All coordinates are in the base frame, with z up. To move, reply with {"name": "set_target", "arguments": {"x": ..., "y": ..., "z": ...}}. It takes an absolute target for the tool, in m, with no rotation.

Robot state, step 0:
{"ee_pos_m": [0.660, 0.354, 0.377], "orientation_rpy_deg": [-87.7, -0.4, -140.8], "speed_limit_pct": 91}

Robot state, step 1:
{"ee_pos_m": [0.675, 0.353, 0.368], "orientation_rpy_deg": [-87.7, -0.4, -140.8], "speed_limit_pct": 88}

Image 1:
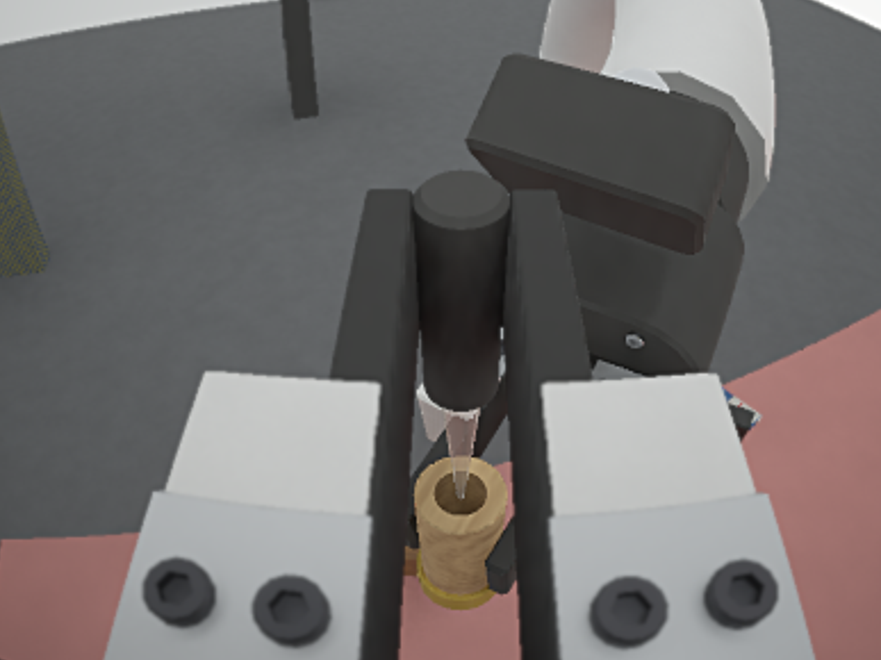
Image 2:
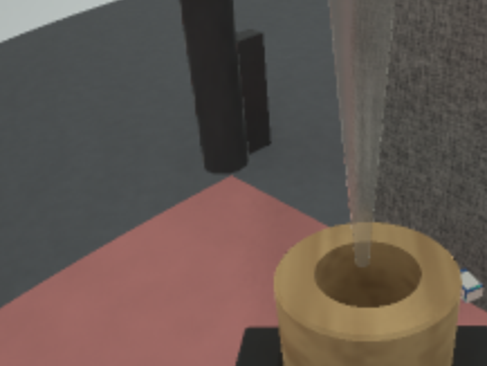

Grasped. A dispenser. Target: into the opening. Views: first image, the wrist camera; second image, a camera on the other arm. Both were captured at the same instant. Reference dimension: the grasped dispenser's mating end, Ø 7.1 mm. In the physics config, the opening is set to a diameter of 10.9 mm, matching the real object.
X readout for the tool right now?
0.675 m
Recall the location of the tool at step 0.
[0.660, 0.354, 0.377]
